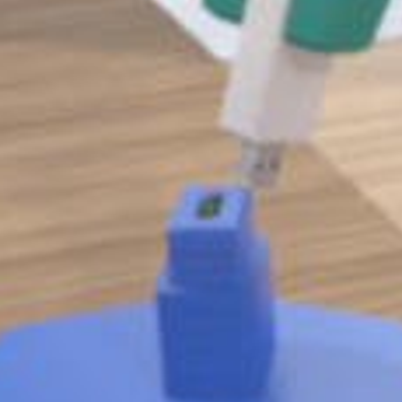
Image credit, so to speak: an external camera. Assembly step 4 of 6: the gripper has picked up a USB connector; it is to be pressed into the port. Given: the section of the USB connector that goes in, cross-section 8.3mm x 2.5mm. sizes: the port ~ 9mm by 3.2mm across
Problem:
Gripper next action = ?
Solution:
Tilt the USB connector's rear end 17 degrees left and 9 degrees closer to the camera, pivoting on its leading end. Turn it 28 degrees counterclockwise, as seen from its rear end. Shift the USB connector 5.8 mm left. Then slide it straight in.
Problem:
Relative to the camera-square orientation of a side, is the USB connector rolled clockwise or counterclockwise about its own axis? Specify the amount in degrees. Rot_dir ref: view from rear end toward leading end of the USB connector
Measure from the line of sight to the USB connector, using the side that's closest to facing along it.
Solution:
31 degrees clockwise
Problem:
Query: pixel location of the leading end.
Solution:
(253,186)
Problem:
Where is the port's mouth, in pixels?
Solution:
(209,206)
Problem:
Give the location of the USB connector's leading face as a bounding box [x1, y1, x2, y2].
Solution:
[231, 183, 274, 190]
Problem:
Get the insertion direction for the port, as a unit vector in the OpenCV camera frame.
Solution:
[0.02, 0.92, 0.39]
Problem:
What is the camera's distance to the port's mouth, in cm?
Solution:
29.4 cm
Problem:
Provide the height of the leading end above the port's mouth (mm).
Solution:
2.3
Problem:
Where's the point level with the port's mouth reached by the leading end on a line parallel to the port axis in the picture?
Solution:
(254,203)
